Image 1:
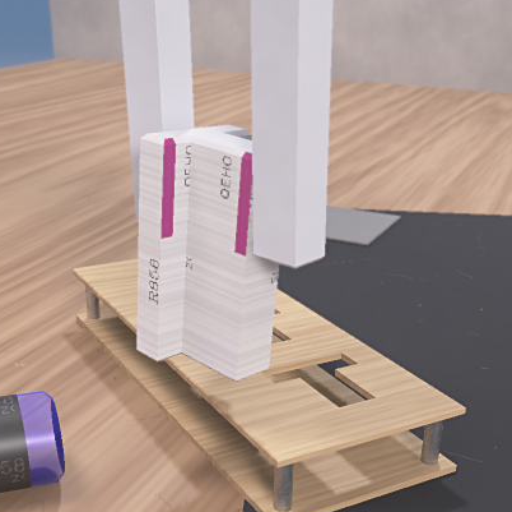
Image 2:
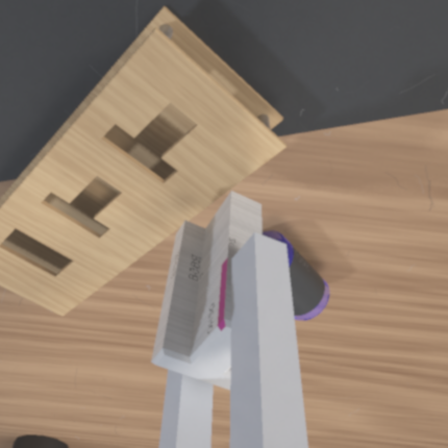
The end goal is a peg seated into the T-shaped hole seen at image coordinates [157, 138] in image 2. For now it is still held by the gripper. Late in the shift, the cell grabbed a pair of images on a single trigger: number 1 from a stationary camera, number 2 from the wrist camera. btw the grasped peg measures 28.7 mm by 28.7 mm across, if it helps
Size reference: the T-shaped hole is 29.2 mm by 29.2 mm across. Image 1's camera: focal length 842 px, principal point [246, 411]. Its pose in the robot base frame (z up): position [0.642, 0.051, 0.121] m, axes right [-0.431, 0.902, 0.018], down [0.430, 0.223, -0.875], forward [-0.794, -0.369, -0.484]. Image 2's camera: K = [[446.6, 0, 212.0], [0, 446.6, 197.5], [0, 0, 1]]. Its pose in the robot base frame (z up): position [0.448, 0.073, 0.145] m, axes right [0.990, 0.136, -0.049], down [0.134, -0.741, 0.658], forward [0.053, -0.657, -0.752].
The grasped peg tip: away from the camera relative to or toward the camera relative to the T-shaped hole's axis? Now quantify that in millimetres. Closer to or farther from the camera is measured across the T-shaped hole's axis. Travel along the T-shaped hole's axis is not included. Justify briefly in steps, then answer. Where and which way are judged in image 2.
Image 2: tip at [227, 222], T-shaped hole at [157, 138]
Image 1: tip at [213, 358], T-shaped hole at [328, 381]
Let g be the gap along the axis, d the offset away from image 2's camera, and s the offset to the right in image 2
s ≈ 29.0 mm
In image 2 it looks 22.9 mm out along the axis: 0.57 g + 0.81 d - 0.13 s = 22.9
In image 1 it looks 3.9 mm out along the axis: 0.89 g + 0.14 d - 0.43 s = 3.9
Solving: g = 14.9 mm, d = 22.5 mm
Answer: Away, 22.5 mm
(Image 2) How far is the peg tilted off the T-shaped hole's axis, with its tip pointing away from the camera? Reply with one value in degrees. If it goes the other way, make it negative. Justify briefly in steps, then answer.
If it were straight, the peg would be seen about 44° from end-on
It's seen about 41° from end-on
Its rear end leans 44 - 41 = 3° toward the camera, so its tip points away from the camera
Answer: 3
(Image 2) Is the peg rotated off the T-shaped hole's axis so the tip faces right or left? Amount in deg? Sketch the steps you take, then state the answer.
Tip at [227, 222]
50 mm back along its center line: [219, 337]
If it were straight, that would be at [223, 343]
The difference has a component of 4.6 px left
At about 3.5 px/mm, that's 4.6 / 3.5 = 1.3 mm
Its rear end leans asin(1.3 / 50) = 1° that way, so its tip points right
Answer: Right, 1 degree
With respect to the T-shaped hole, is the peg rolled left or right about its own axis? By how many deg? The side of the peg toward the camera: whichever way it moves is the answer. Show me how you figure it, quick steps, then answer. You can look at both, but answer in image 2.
Across its tip, its midline runs from [195, 208] to [258, 235]
Matched to the T-shaped hole, that would run from [201, 201] to [251, 241]
So it's rolled about 17° left
Answer: Left, 17 degrees
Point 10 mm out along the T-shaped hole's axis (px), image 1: [330, 349]
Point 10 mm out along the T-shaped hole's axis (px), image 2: [153, 155]
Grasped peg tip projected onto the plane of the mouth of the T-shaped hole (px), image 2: [228, 196]
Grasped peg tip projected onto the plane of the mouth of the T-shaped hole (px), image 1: [213, 407]
